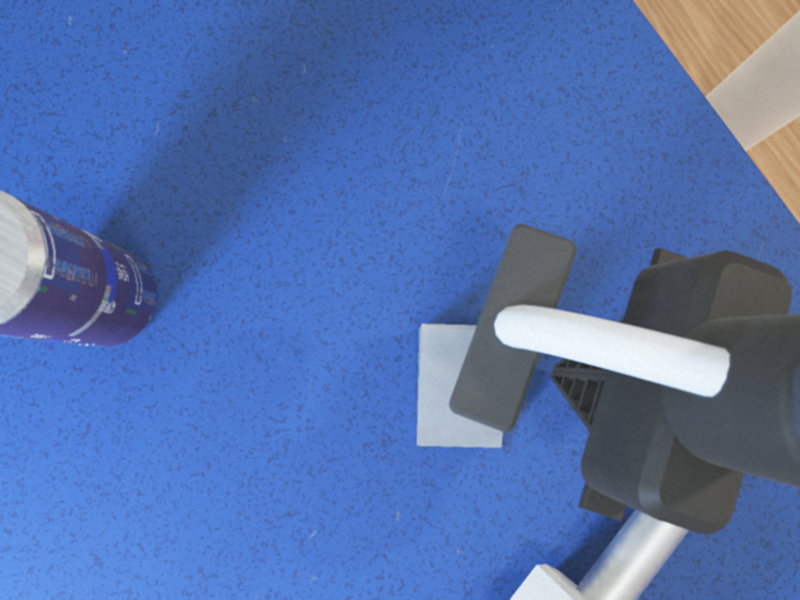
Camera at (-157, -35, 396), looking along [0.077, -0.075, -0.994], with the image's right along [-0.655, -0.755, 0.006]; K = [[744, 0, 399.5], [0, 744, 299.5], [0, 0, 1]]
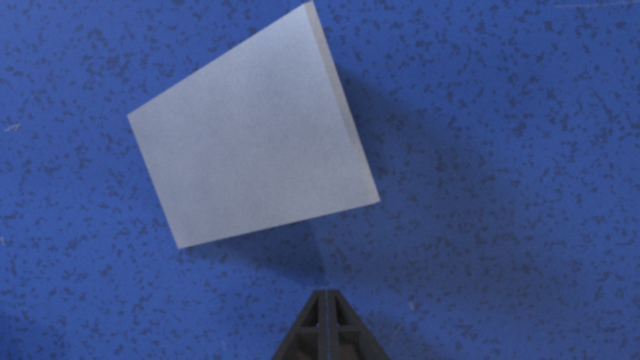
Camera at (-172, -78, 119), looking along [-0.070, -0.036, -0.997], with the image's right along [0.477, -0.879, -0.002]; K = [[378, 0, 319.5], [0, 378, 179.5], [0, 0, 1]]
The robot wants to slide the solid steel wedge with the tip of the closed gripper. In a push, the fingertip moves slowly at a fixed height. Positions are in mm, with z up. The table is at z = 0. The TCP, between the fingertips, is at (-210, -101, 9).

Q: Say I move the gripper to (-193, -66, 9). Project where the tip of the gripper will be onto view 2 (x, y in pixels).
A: (249, 194)

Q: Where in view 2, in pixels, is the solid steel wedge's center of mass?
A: (267, 140)

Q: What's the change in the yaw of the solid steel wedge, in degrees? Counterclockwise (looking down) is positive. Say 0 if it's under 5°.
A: -18

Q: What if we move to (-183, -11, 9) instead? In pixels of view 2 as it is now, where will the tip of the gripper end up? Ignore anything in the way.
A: (97, 74)

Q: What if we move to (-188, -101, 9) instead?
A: (363, 235)

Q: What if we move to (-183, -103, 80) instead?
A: (481, 352)

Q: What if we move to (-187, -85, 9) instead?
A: (317, 209)
